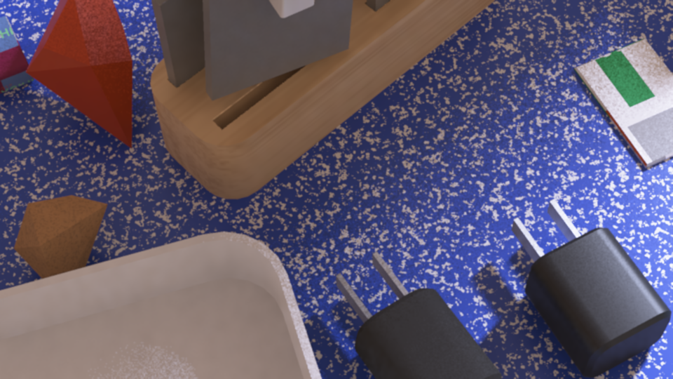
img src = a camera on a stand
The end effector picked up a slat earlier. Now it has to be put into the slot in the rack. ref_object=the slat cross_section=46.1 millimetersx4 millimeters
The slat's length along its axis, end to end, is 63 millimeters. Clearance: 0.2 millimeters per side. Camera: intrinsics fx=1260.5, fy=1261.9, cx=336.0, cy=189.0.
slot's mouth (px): (276, 79)
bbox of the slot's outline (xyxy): [212, 32, 337, 129]
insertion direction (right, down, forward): [0.01, 0.51, 0.86]
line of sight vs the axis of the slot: 36 degrees
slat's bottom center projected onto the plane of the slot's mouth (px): (279, 76)

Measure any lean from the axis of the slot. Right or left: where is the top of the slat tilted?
right

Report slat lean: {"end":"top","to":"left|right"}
{"end":"top","to":"right"}

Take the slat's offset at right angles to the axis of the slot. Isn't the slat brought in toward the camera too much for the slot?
No

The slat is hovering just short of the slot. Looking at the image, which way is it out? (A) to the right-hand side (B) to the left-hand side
A

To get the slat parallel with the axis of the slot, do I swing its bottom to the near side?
no

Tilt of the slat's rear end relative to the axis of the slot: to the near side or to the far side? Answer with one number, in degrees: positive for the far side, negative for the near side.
7

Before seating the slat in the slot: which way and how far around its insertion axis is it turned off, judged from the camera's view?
clockwise 13°

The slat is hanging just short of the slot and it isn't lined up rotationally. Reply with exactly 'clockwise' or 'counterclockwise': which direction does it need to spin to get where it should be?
counterclockwise
